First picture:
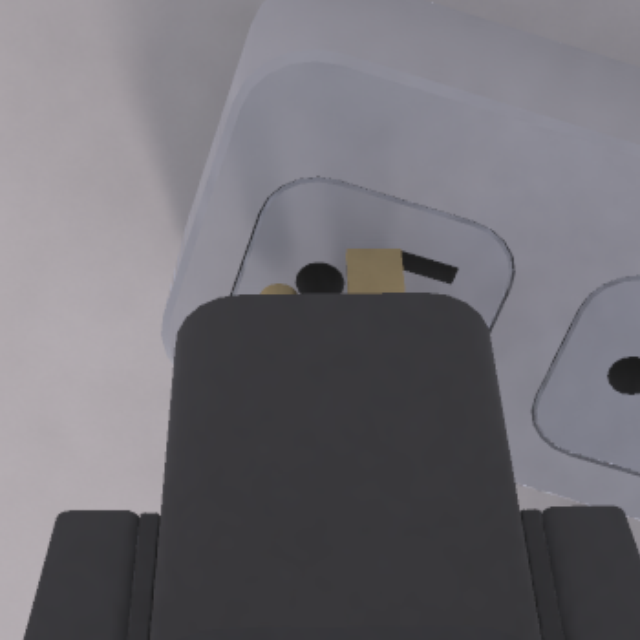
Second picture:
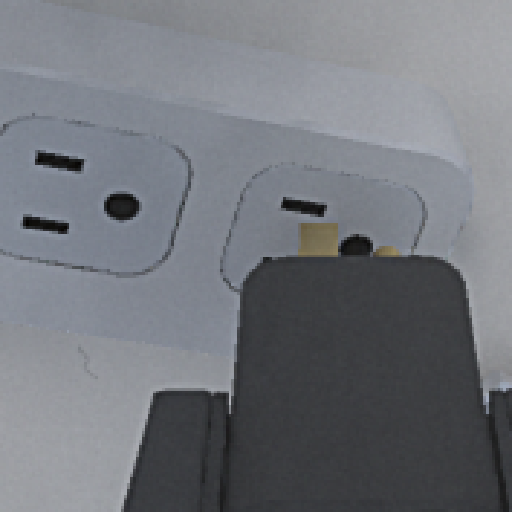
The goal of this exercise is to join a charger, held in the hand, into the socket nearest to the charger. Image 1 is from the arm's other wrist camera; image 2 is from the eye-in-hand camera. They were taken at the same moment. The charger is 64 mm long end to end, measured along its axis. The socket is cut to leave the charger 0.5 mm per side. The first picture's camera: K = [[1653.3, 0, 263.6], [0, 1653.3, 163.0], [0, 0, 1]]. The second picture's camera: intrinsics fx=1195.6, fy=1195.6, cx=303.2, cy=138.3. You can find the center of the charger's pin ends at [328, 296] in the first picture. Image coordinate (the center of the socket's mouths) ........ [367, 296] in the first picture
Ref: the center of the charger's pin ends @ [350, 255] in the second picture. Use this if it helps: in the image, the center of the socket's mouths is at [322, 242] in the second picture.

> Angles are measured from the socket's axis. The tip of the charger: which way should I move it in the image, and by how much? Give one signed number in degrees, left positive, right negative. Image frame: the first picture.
-5°
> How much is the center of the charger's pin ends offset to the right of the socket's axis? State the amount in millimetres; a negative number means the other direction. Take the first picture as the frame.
-4
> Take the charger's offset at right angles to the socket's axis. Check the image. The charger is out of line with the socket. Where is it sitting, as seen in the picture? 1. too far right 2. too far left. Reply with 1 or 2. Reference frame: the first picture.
2
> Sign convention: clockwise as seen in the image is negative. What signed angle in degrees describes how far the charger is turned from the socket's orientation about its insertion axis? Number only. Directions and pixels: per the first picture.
18
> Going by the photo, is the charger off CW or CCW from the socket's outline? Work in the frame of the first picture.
It's off 18° CCW.
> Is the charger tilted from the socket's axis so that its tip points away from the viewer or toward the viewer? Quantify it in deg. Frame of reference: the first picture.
toward, 1 deg
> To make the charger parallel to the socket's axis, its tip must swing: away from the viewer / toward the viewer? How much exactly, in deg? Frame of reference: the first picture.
away, 1 deg
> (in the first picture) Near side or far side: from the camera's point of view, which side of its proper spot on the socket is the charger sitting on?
Near side
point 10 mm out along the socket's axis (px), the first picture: [363, 347]
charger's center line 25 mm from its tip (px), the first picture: [334, 441]
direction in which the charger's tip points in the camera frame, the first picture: [0.01, -0.54, 0.84]
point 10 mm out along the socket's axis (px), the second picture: [328, 282]
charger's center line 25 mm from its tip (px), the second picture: [354, 361]
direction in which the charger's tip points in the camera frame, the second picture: [0.01, -0.54, 0.84]
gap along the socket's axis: 2 mm
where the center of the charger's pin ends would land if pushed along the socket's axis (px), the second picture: [349, 246]
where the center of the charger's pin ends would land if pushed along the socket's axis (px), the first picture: [330, 285]
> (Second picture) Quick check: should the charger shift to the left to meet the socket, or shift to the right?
It should shift to the left.
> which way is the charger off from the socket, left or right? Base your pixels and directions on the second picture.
right
